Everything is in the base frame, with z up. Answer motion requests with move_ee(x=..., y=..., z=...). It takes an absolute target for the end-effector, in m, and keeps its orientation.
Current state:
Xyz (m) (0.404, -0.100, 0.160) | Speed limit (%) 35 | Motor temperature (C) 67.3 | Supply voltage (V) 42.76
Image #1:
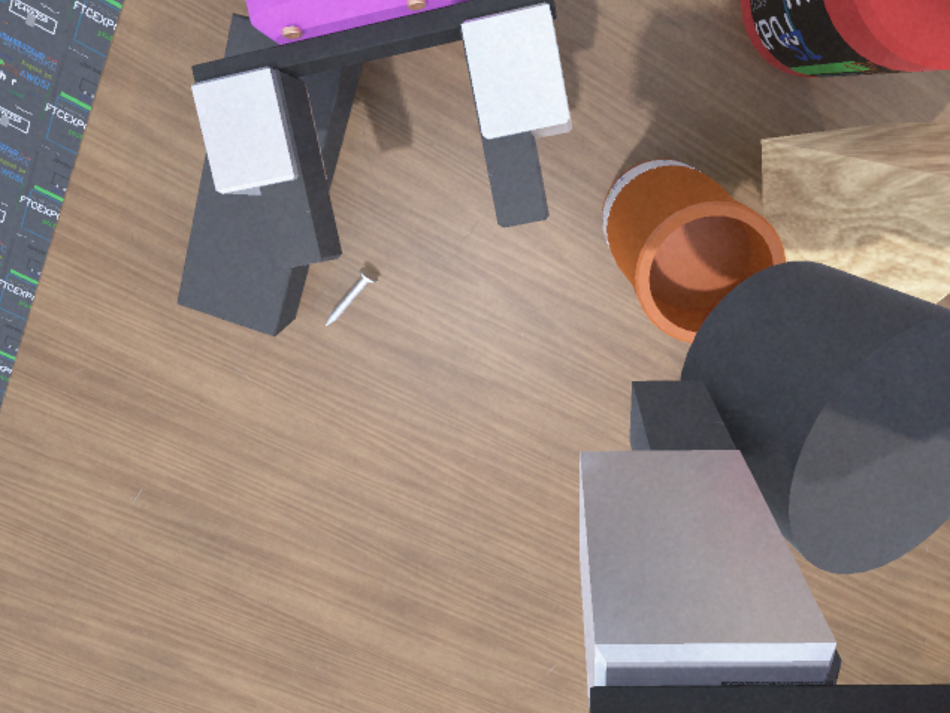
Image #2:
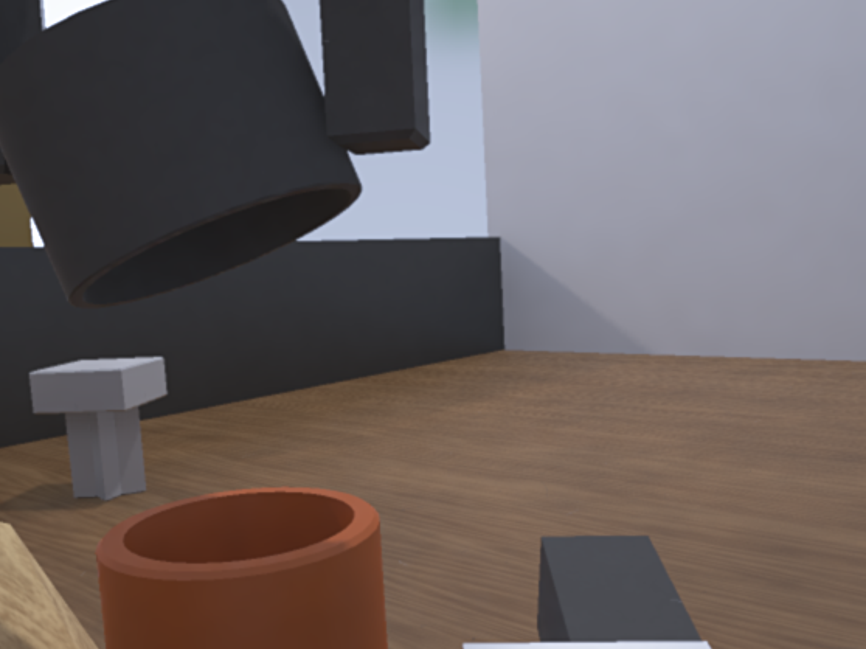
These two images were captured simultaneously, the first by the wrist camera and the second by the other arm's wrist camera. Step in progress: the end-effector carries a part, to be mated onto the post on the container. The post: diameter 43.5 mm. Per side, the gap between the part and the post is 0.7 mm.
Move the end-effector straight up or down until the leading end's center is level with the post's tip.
move_ee(x=0.404, y=-0.100, z=0.117)
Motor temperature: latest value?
67.3 C
